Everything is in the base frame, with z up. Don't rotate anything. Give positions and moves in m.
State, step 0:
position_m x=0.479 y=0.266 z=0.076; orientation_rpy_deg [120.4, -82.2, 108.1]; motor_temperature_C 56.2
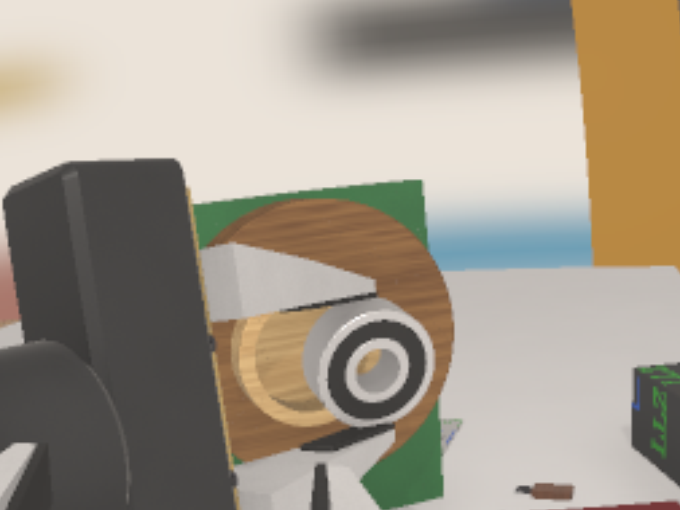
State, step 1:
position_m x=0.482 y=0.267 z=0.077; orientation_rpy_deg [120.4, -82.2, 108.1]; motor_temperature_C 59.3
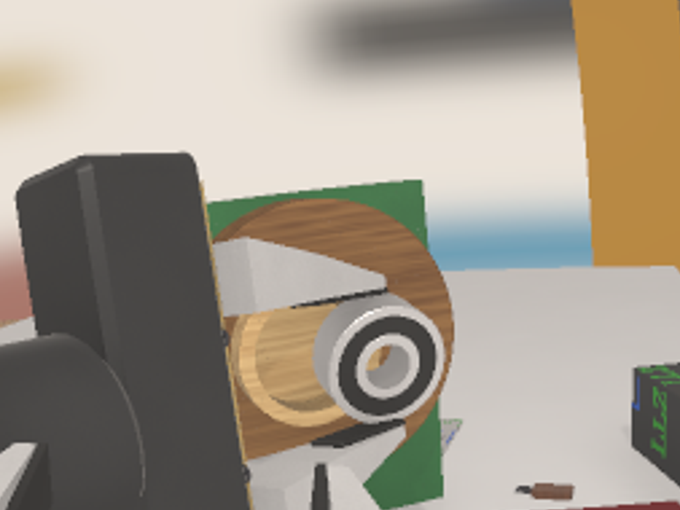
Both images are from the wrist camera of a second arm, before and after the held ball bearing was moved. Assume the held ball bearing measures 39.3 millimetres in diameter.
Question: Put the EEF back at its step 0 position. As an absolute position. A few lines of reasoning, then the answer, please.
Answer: Now at x=0.482 y=0.267 z=0.077
Move by x=-0.003 y=-0.001 z=-0.001
x: 0.482 - 0.003 = 0.479
y: 0.267 - 0.001 = 0.266
z: 0.077 - 0.001 = 0.076
Answer: x=0.479 y=0.266 z=0.076
